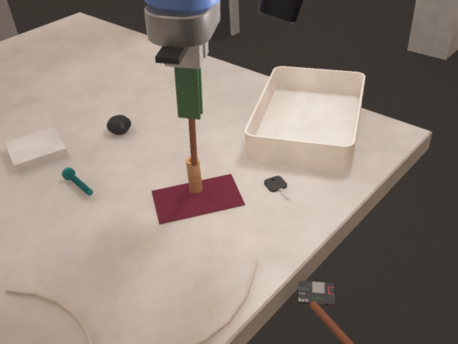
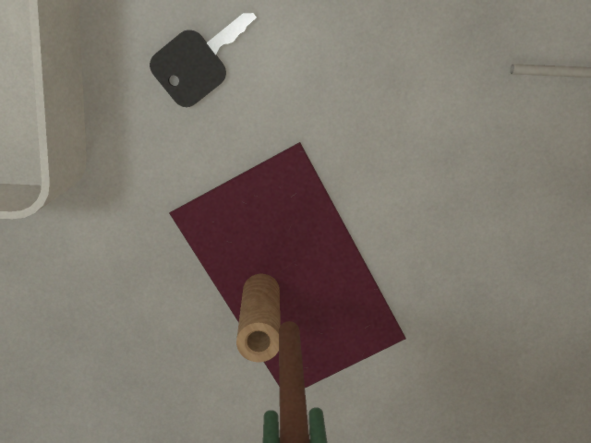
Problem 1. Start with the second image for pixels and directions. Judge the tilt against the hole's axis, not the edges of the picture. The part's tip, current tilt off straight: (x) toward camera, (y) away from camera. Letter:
y
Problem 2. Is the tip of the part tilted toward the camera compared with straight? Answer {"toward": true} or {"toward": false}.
{"toward": false}
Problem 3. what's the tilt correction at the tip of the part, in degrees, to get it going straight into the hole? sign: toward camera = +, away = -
+3°
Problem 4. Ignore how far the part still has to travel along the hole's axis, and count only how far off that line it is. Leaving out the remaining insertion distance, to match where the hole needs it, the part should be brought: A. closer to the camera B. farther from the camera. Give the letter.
B
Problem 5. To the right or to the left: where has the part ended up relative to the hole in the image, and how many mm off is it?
To the right, 10.3 mm
